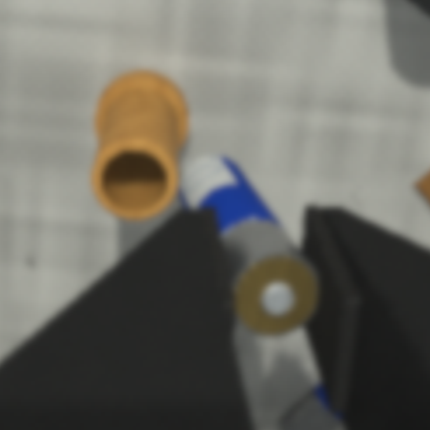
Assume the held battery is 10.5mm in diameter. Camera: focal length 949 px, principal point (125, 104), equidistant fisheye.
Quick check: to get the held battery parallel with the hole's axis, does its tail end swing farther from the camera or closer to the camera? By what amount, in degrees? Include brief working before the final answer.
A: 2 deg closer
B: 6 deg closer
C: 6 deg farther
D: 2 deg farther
Leading end at (211, 187)
30 mm back along its center line: (251, 253)
If it were straight, that would be at (218, 277)
The difference has a component of 22.8 px closer to the camera
At about 7.07 px/mm, that's 22.8 / 7.07 = 3.2 mm
Its tail end leans asin(3.2 / 30) = 6° that way, so its leading end points farther from the camera
Answer: C

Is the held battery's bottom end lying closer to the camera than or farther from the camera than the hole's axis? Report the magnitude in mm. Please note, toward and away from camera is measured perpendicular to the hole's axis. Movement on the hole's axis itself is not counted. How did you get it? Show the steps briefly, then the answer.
Leading end at (211, 187), hole at (134, 181)
Gap along the axis ≈ 7.1 mm
Pushed straight in, it lands at (210, 170)
Its miss has a component of 12.2 px closer to the camera
Scale that way ≈ 5.71 px/mm
Offset = 12.2 / 5.71 = 2.1 mm
Answer: Closer, 2.1 mm

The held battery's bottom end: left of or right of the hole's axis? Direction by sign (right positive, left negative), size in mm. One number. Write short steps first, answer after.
Leading end at (211, 187), hole at (134, 181)
Gap along the axis ≈ 7.1 mm
Pushed straight in, it lands at (210, 170)
Its miss has a component of 75.9 px right
Scale that way ≈ 6.15 px/mm
Offset = 75.9 / 6.15 = 12.3 mm
Answer: 12.3

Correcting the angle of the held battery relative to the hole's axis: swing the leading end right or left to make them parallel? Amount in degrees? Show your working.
Leading end at (211, 187)
30 mm back along its center line: (251, 253)
If it were straight, that would be at (218, 277)
The difference has a component of 31.3 px right
At about 7.93 px/mm, that's 31.3 / 7.93 = 3.9 mm
Its tail end leans asin(3.9 / 30) = 7° that way, so its leading end points left
Answer: Right, 7 deg
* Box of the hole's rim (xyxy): [100, 149, 168, 212]
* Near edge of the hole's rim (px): (134, 149)
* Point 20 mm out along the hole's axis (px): (127, 233)
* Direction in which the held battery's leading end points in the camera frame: [-0.08, -0.19, 0.98]
